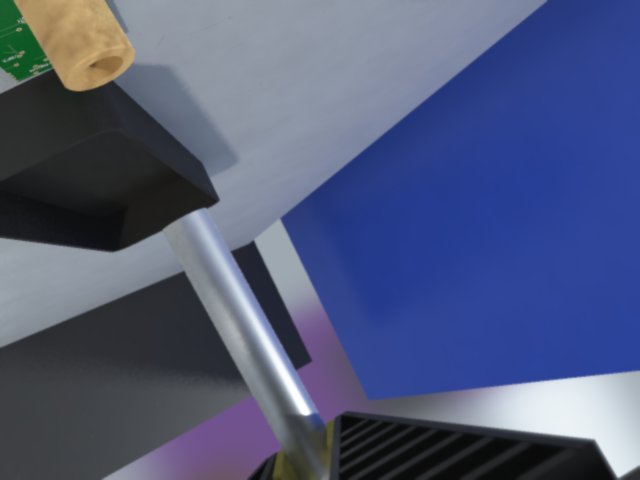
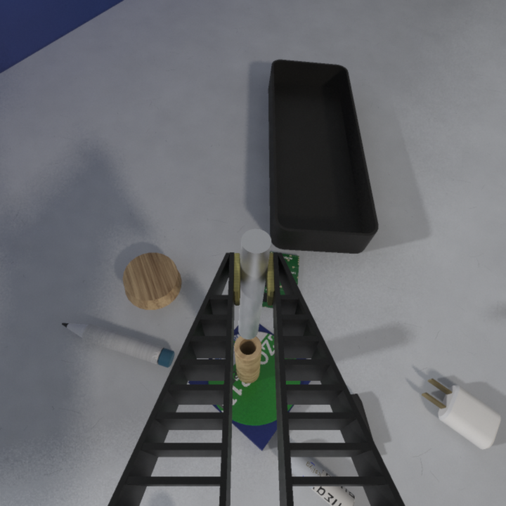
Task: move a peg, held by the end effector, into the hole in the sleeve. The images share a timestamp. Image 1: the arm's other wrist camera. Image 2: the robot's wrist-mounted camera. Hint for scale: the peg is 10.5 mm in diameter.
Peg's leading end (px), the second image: [248, 330]

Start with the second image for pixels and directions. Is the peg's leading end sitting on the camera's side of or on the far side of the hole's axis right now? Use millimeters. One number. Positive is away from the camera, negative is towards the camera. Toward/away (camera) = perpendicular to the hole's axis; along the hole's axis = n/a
-4.6
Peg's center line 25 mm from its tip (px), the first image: [240, 320]
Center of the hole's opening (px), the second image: [247, 346]
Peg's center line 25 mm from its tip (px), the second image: [250, 309]
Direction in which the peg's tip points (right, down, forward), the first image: [-0.48, -0.88, 0.00]

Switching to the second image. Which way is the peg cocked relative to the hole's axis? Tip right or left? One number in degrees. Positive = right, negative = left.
-2.0

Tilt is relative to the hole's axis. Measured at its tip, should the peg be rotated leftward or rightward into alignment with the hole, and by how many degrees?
Rightward, 2.0°
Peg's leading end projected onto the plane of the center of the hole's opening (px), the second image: [248, 353]
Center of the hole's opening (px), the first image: [101, 70]
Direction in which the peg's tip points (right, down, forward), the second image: [-0.04, 0.56, 0.83]
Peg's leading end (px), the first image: [184, 219]
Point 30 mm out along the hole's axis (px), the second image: [247, 328]
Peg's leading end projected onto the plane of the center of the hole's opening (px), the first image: [92, 65]

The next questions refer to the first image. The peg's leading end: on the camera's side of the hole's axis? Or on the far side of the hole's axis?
Camera's side

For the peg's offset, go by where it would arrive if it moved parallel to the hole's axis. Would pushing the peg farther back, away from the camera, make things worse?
No
